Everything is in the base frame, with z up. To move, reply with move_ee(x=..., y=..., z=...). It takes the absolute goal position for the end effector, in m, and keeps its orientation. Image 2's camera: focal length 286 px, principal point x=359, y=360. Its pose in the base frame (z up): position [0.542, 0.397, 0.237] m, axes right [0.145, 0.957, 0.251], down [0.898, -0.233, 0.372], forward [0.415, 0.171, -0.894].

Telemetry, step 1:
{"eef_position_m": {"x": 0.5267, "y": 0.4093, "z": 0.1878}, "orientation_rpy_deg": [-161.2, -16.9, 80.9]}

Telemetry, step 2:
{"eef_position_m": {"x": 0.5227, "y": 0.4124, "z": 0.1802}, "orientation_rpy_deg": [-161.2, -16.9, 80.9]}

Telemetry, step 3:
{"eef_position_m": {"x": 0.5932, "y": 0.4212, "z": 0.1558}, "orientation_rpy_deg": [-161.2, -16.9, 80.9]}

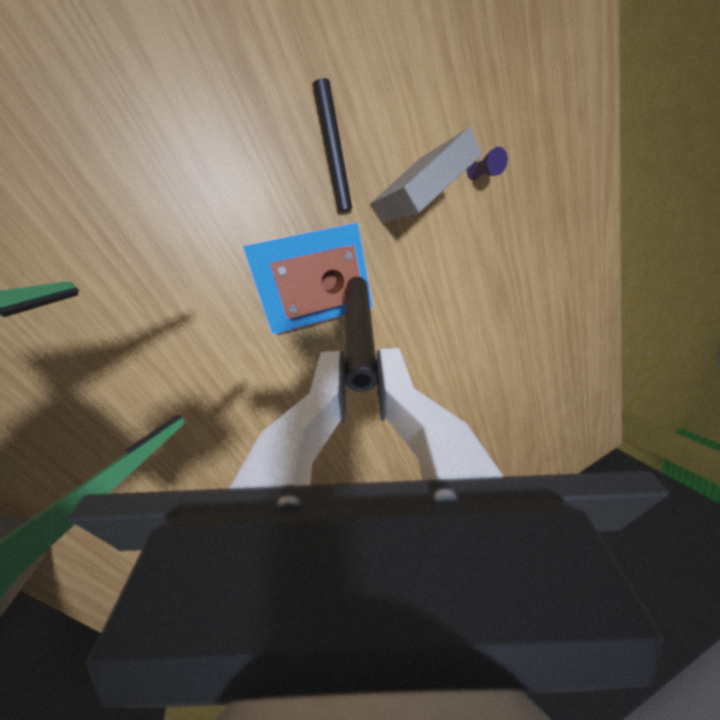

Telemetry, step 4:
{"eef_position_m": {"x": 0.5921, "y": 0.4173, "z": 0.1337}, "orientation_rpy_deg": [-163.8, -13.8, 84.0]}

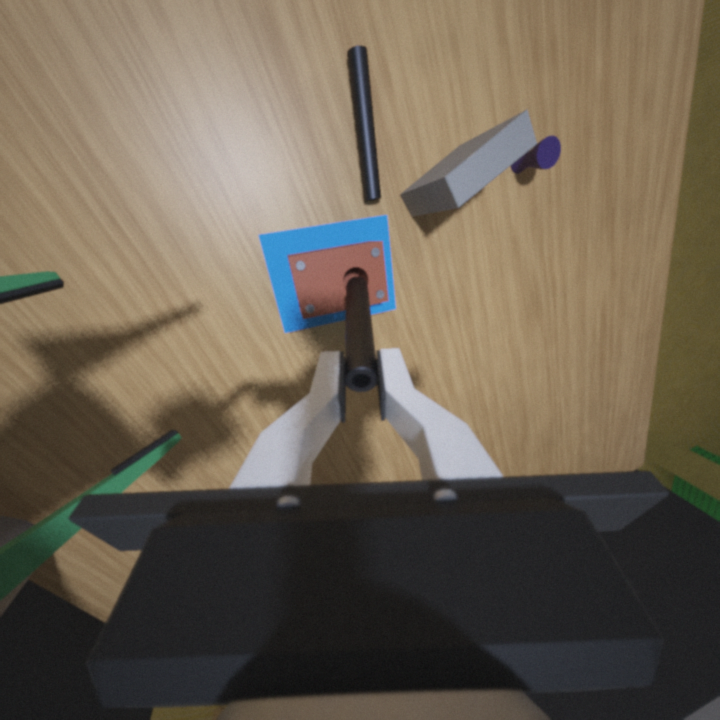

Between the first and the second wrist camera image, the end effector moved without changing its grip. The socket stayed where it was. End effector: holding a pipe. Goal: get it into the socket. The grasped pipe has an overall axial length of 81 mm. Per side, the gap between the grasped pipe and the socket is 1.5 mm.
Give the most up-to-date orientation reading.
[-163.8, -13.8, 84.0]
